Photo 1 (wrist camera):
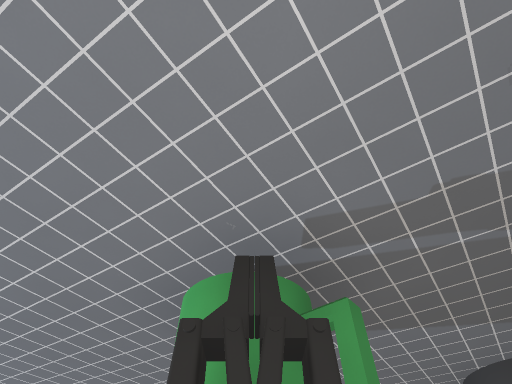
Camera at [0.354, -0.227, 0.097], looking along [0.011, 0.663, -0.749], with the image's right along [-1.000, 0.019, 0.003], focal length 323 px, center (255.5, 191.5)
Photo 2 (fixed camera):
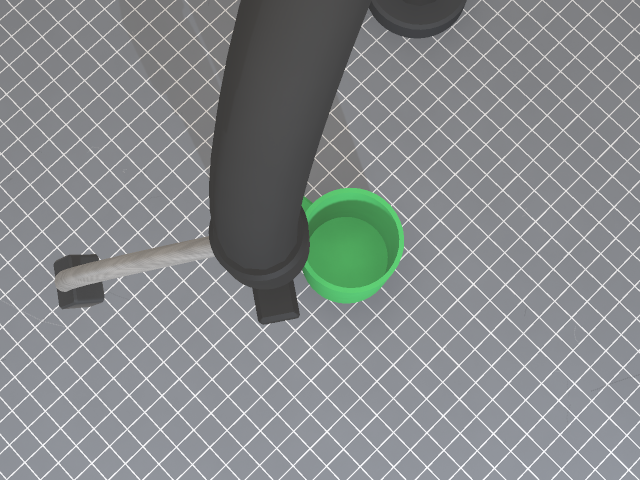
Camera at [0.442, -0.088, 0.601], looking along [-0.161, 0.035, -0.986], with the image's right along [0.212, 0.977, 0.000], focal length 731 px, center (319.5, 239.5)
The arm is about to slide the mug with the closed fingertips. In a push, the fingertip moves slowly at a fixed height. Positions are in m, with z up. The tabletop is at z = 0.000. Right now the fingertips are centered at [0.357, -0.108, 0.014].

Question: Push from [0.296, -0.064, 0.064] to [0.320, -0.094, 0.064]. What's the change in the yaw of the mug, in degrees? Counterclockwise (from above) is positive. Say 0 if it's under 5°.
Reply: 25
